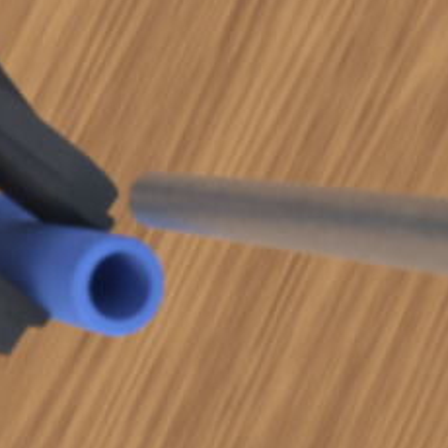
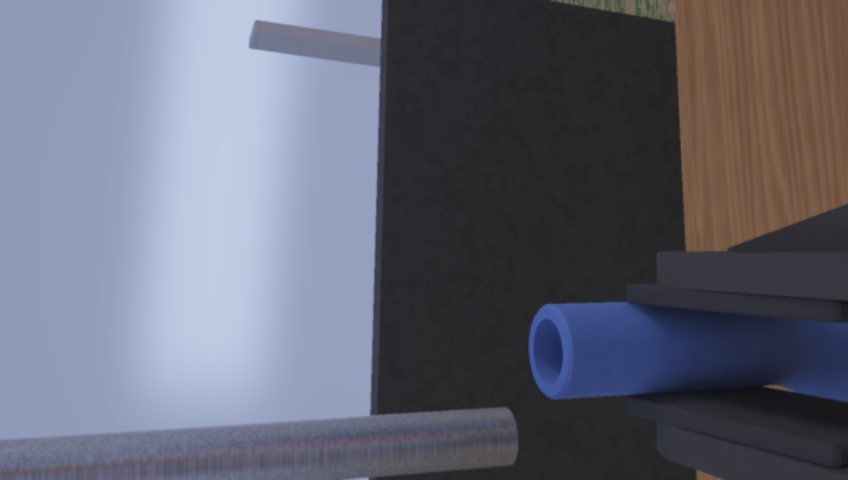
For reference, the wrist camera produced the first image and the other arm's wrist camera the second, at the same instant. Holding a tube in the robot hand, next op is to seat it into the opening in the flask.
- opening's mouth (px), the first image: (120, 286)
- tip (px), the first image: (154, 199)
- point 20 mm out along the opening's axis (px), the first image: (202, 304)
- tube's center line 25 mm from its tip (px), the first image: (273, 214)
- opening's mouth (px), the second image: (547, 351)
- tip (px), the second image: (506, 436)
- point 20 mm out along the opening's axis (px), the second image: (381, 358)
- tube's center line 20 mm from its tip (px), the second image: (322, 449)
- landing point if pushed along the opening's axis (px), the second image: (570, 431)
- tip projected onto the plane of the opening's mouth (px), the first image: (124, 196)
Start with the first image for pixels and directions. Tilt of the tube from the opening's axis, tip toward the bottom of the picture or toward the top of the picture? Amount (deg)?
0 deg
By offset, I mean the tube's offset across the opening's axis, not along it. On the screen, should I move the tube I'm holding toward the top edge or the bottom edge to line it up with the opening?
bottom
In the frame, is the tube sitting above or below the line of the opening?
Above
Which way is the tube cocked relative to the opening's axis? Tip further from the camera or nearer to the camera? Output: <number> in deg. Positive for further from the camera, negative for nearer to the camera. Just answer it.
-1
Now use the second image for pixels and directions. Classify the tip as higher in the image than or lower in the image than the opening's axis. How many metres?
lower, 0.009 m
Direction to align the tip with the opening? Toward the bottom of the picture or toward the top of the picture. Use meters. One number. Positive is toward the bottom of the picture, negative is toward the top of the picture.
-0.009
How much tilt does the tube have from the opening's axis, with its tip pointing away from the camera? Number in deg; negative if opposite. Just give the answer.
-1
